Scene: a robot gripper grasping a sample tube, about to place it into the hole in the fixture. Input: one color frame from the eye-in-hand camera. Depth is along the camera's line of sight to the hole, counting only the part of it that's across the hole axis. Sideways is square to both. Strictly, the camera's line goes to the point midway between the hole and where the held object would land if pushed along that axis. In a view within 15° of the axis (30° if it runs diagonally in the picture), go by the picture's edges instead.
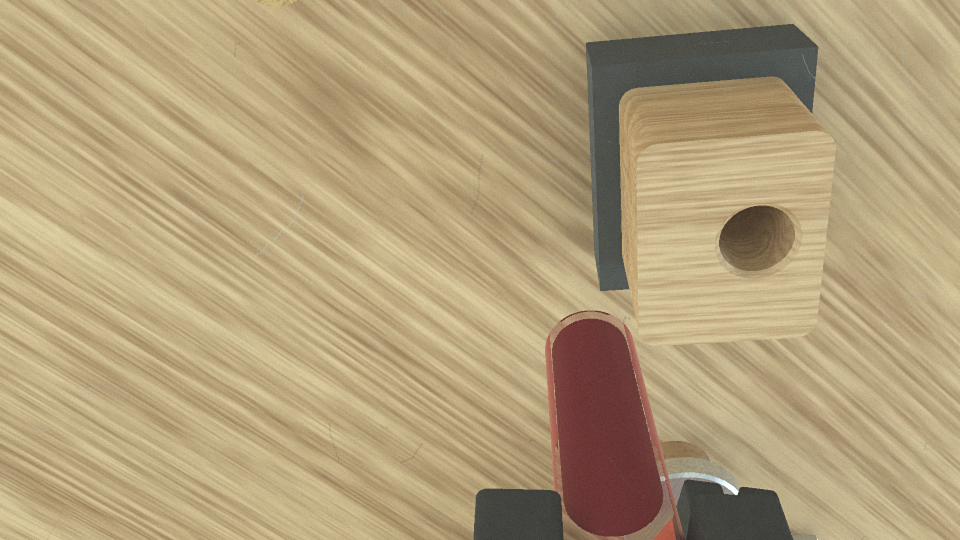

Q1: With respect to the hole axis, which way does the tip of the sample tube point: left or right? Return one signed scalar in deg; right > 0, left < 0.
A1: -2

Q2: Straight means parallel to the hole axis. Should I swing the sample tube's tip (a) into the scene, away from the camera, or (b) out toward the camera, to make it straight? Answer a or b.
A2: b

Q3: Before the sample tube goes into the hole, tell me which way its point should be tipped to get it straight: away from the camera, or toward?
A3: Toward

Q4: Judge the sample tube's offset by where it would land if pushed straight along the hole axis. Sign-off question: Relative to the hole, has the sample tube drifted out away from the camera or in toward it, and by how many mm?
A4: In toward the camera, 15 mm

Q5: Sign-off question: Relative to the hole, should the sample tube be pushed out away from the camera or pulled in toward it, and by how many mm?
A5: Out away from the camera, 15 mm
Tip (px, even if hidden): [589, 346]
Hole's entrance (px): [758, 241]
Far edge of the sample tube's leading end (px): [601, 378]
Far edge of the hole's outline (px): [766, 272]
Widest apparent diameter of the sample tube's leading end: 80 px
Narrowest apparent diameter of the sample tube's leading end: 69 px
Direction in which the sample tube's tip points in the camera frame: [0.04, -0.42, 0.91]
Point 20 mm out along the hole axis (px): [782, 289]
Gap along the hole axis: 42 mm
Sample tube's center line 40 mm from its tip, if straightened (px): [609, 515]
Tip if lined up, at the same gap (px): [815, 353]
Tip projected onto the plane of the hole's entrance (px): [575, 236]
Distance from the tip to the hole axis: 40 mm
